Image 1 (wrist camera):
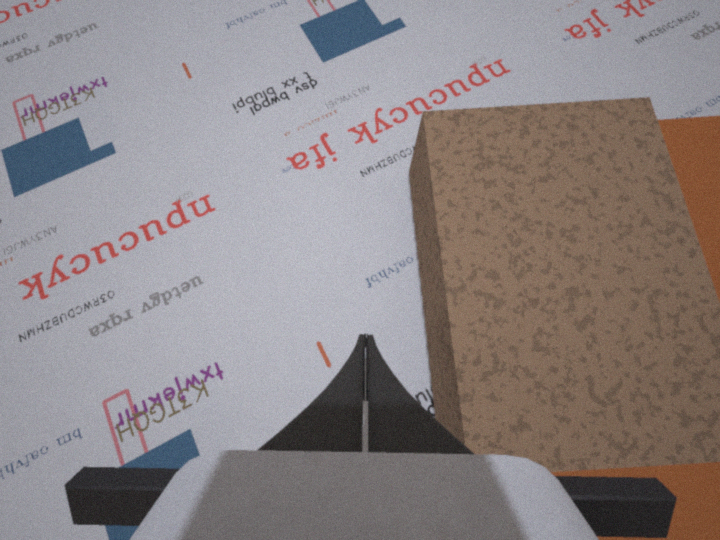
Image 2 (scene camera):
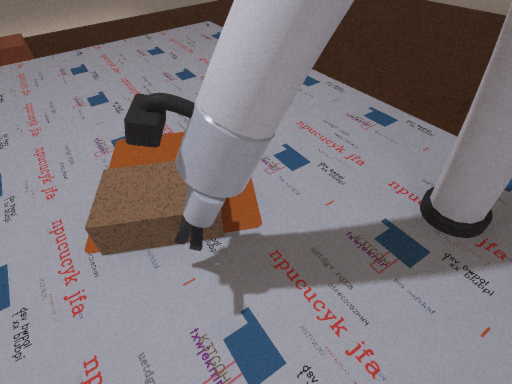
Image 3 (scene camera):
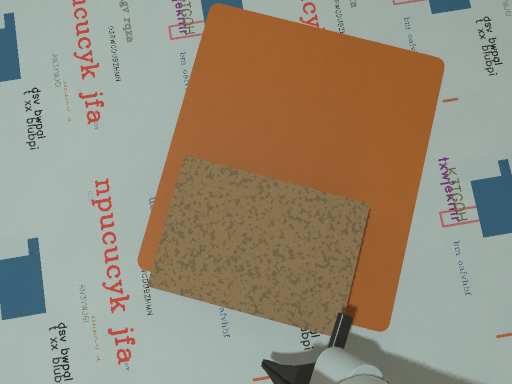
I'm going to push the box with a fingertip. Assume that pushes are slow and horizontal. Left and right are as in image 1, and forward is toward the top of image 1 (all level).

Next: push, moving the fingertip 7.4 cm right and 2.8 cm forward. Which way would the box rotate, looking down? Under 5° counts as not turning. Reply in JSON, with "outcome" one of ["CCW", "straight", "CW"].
{"outcome": "straight"}

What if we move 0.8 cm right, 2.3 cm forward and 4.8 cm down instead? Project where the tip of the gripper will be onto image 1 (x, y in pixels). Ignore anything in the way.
[379, 309]

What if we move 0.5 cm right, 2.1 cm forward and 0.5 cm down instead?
[376, 302]
